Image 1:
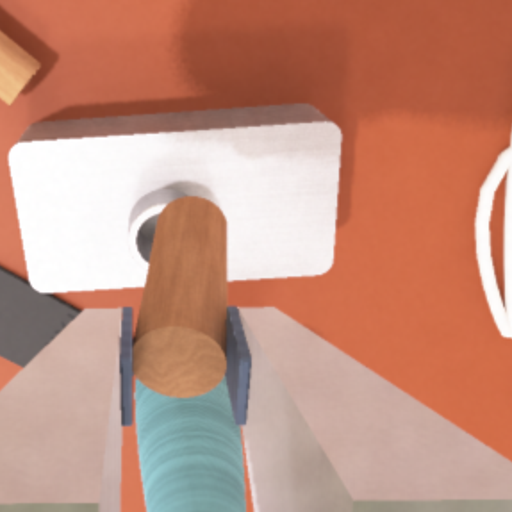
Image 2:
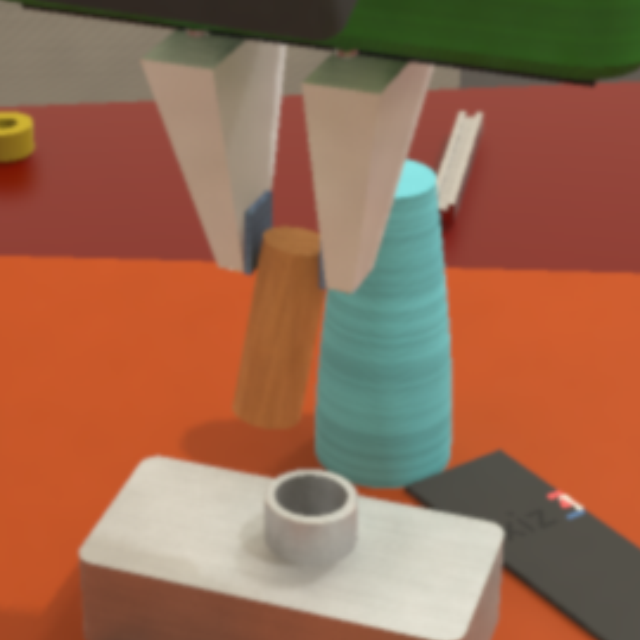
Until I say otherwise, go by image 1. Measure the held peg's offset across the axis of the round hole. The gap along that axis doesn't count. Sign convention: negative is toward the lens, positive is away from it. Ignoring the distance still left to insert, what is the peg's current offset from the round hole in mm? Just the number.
-18.6
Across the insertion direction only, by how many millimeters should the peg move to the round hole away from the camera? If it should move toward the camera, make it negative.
+18.6 mm
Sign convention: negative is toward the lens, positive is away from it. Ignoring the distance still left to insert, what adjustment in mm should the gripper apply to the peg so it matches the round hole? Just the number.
18.6
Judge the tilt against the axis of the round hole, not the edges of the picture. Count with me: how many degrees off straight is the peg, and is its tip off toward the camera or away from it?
7 degrees, toward the camera.
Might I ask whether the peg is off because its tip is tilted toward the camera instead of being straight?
Yes
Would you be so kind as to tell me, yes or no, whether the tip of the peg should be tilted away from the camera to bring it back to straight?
Yes
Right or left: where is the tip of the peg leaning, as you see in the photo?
right
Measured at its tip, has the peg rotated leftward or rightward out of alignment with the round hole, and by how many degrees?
Rightward, 8°
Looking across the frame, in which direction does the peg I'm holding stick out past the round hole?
To the right.
